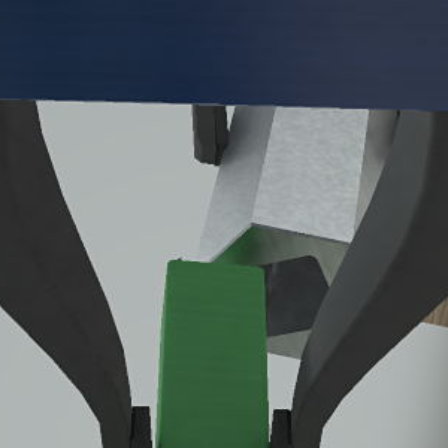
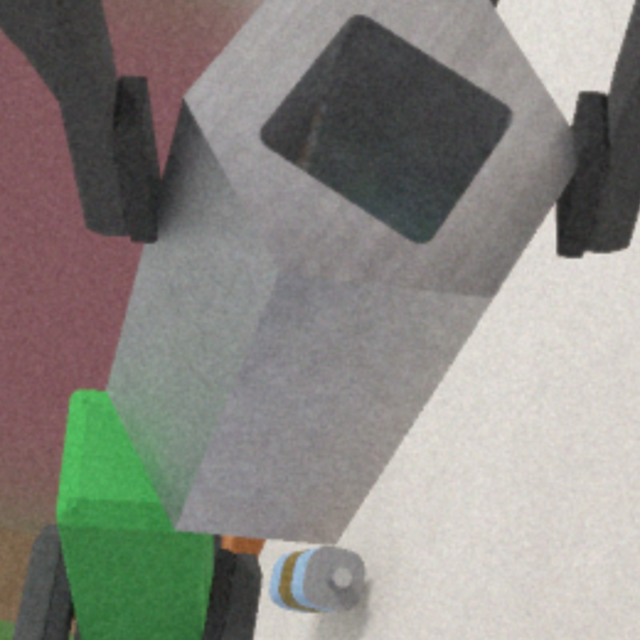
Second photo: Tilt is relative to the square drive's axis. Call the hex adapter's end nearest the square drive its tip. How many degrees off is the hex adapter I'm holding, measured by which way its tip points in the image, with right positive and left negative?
-8.8°
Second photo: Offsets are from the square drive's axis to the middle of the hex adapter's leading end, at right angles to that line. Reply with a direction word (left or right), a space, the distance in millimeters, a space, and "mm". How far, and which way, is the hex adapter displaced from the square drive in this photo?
right 11 mm
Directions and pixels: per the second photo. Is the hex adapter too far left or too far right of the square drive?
right
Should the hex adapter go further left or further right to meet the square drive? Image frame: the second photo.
left
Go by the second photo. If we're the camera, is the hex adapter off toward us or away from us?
away from us
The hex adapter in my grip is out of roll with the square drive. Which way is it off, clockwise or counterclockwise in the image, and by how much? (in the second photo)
Clockwise, by 29.4°.
